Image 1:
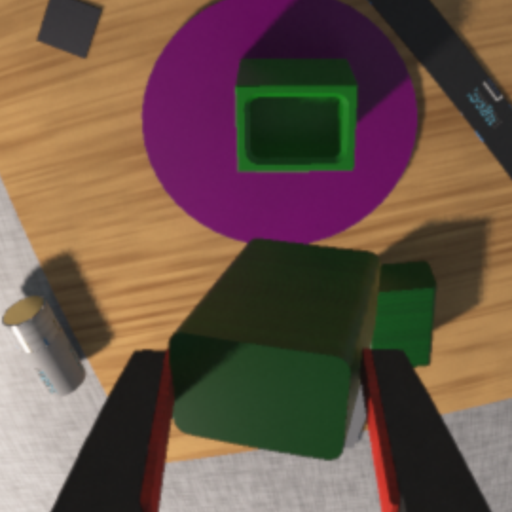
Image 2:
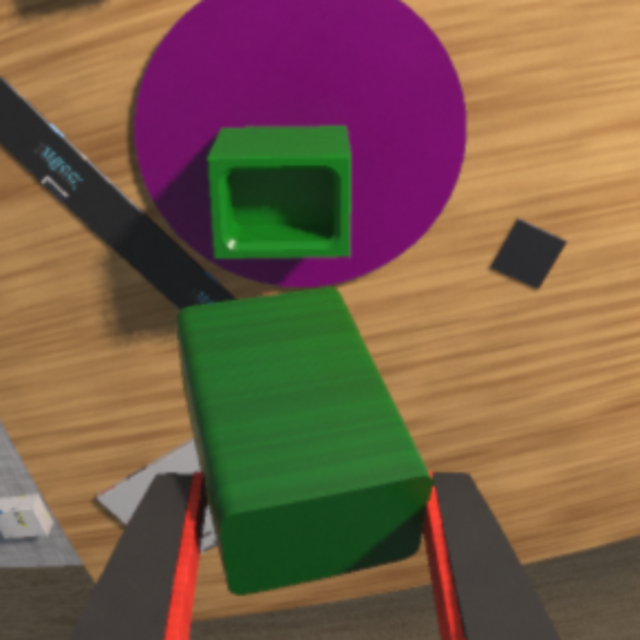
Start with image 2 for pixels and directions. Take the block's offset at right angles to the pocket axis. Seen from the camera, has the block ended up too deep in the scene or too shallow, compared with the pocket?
Too shallow
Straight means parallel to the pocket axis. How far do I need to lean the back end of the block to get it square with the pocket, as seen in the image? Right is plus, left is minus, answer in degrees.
-16°
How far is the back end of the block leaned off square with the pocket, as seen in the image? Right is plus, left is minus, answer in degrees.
16°
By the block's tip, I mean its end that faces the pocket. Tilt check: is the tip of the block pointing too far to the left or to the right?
left
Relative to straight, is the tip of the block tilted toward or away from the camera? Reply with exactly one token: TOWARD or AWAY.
TOWARD
